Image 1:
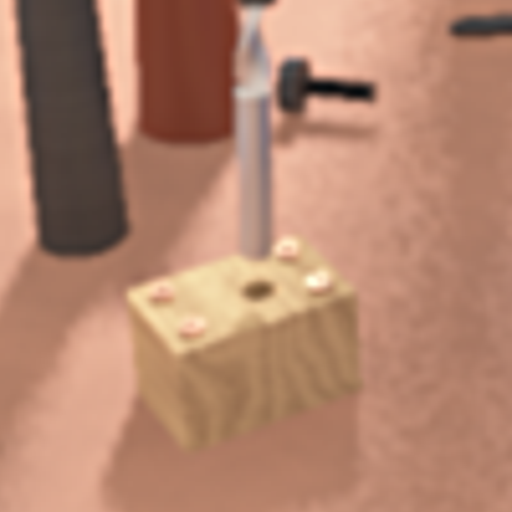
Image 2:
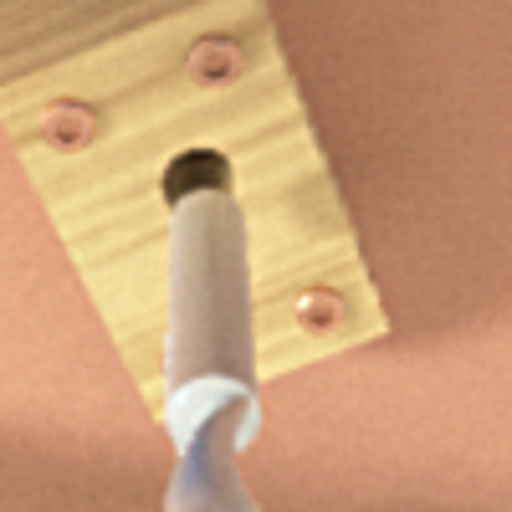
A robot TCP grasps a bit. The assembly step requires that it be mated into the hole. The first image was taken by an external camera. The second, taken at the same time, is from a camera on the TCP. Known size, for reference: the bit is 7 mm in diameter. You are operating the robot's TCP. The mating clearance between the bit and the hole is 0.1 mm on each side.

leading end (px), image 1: [256, 255]
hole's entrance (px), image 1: [259, 290]
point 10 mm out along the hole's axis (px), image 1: [255, 248]
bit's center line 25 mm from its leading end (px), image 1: [254, 143]
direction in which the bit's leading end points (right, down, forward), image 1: [-0.04, 0.93, 0.35]
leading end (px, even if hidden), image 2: [207, 223]
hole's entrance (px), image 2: [200, 184]
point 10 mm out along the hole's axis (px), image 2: [209, 232]
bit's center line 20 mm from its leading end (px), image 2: [210, 321]
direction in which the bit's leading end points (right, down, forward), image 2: [0.00, -0.57, 0.82]
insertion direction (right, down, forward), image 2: [-0.08, -0.61, 0.79]
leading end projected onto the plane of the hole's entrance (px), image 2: [200, 183]
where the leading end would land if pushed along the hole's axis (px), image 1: [259, 290]
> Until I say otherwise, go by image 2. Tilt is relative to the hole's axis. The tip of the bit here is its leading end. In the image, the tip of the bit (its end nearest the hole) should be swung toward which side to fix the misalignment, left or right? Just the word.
left
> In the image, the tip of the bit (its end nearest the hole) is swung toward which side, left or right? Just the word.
right
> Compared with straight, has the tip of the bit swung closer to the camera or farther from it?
farther
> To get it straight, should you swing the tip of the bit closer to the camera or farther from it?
closer
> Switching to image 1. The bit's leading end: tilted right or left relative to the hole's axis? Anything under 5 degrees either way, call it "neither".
neither
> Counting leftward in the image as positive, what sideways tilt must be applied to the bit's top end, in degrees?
3°
